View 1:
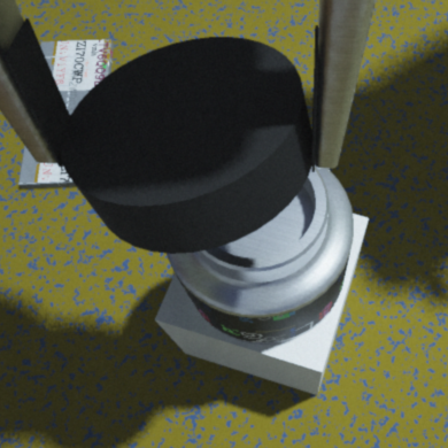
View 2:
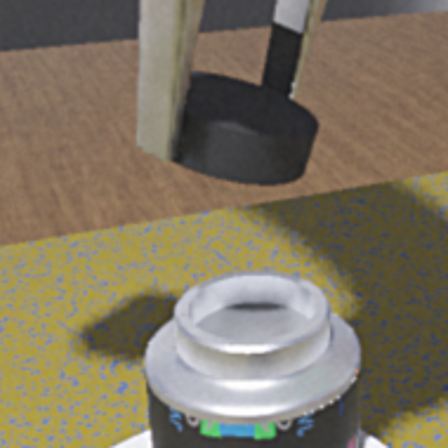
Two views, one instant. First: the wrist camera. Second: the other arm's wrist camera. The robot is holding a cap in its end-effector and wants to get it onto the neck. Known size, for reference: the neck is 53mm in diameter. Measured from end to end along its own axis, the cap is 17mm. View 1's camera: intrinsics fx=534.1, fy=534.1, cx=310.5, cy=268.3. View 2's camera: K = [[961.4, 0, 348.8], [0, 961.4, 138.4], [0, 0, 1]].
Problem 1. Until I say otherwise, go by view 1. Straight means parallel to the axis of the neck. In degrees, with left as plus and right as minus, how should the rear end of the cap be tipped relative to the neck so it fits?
-6.9°
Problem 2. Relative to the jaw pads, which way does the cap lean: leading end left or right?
right
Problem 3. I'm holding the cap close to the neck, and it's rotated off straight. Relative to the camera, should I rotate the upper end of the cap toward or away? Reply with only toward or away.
toward
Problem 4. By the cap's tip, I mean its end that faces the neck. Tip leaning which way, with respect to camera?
Toward the camera.
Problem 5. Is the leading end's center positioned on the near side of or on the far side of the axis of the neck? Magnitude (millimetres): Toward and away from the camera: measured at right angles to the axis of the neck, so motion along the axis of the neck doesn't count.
near side, 14.2 mm
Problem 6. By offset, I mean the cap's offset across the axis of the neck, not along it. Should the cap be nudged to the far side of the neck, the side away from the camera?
Yes
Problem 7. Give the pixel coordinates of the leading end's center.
[203, 163]
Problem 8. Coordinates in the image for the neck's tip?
[255, 202]
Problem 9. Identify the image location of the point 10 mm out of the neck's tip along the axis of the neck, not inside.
[253, 188]
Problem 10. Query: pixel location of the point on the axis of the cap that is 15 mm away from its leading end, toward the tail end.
[183, 117]
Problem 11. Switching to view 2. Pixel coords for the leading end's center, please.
[223, 148]
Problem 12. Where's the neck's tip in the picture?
[252, 306]
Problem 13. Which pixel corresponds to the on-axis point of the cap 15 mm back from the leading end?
[234, 107]
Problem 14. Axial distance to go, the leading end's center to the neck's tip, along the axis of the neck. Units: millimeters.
51.6 mm
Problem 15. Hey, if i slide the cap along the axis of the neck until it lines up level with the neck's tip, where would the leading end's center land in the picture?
[228, 282]
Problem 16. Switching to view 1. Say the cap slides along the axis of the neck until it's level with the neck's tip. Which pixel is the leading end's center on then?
[228, 244]
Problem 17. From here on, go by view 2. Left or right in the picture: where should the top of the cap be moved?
Left
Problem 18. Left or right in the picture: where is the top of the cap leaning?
Right
